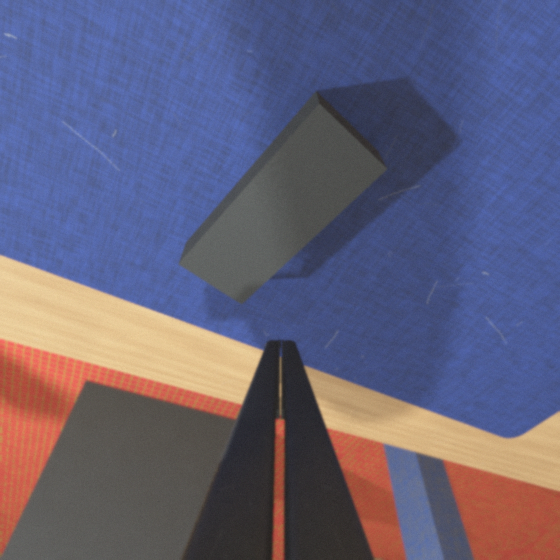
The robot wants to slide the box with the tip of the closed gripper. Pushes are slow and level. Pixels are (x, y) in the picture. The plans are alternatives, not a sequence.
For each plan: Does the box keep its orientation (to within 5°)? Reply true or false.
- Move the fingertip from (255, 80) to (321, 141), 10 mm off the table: false
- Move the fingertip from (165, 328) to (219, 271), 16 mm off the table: true
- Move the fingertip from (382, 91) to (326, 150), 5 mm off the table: true
